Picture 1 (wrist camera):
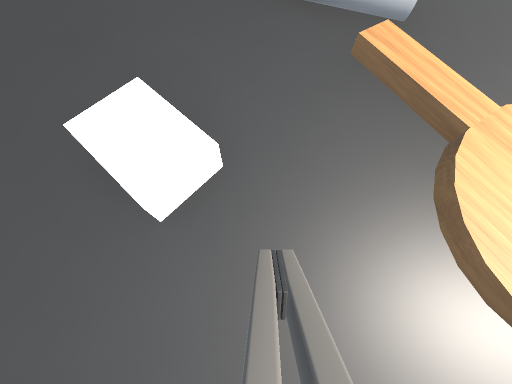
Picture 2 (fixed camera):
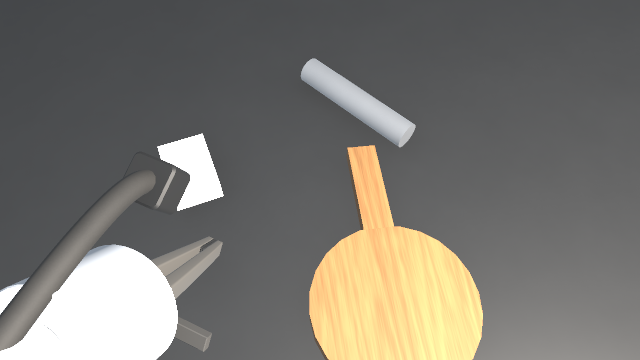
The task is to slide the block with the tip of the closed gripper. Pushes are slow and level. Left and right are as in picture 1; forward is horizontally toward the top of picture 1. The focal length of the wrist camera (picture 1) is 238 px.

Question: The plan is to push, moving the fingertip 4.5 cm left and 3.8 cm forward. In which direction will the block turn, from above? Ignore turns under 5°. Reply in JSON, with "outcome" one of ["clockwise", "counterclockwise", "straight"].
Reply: {"outcome": "straight"}
